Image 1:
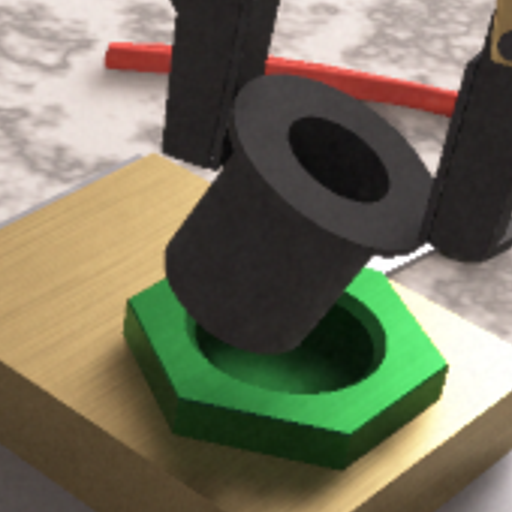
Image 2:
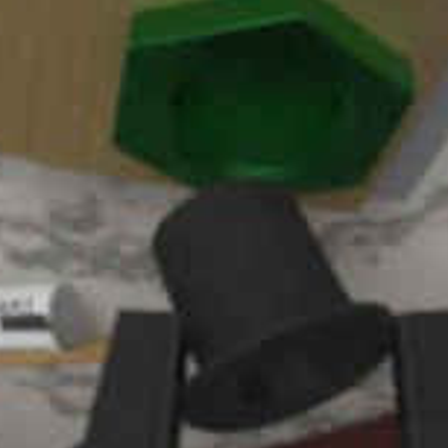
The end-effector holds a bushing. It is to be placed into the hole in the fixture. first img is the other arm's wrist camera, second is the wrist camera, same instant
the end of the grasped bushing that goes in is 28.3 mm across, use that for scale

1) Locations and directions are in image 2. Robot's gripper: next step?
Tilt the bushing's rear end 23° left and 6° to the far side, pivoting on its leading end. Move the bushing 4.9 mm right and 13.1 mm to the near side. Then push it straight in.
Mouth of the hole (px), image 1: [285, 330]
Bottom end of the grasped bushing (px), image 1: [236, 289]
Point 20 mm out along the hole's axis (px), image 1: [302, 238]
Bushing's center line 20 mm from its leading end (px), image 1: [297, 211]
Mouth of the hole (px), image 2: [256, 126]
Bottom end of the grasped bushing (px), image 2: [224, 228]
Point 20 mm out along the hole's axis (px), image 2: [253, 221]
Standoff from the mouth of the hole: 14.2 mm
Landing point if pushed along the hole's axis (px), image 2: [228, 165]
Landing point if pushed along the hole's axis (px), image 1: [225, 354]
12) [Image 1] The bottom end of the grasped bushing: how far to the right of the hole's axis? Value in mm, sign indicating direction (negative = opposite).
-9.6
